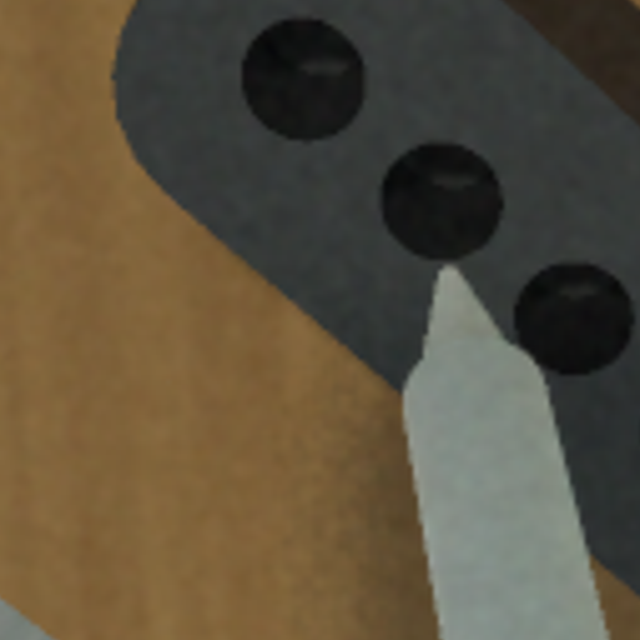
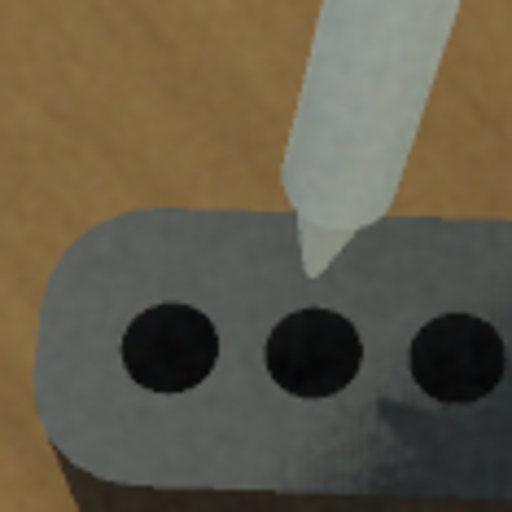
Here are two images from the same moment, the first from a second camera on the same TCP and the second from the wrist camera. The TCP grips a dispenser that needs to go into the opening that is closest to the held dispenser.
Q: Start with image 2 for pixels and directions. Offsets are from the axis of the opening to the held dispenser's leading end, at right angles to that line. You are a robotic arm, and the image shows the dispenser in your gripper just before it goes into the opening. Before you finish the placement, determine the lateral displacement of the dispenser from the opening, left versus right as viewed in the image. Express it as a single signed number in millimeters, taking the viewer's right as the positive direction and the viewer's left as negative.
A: +1.0 mm
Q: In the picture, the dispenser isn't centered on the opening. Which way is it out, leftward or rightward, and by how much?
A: Rightward, 1.0 mm
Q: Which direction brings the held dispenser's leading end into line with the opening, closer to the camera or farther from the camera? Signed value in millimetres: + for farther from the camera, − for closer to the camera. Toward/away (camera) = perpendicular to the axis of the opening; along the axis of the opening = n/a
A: -0.9
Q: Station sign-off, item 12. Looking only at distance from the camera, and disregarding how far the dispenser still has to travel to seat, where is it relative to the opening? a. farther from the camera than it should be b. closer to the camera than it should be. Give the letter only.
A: a
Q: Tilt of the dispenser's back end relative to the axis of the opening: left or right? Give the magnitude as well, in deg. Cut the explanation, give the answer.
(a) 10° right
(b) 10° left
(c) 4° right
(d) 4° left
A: a
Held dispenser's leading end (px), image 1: [448, 276]
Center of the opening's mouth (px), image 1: [441, 202]
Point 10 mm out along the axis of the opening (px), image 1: [435, 245]
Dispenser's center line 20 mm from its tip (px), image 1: [476, 408]
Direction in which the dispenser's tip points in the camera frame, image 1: [-0.13, -0.60, 0.79]
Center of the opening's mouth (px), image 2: [313, 353]
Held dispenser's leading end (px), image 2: [312, 269]
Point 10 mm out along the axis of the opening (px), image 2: [307, 312]
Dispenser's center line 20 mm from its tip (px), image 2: [340, 173]
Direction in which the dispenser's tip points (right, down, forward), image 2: [-0.17, 0.39, 0.91]
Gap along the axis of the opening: 17.5 mm
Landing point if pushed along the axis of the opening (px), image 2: [323, 343]
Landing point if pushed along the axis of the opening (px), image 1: [458, 199]
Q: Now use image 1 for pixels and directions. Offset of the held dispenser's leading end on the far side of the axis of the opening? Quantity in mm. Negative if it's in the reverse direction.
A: -0.4
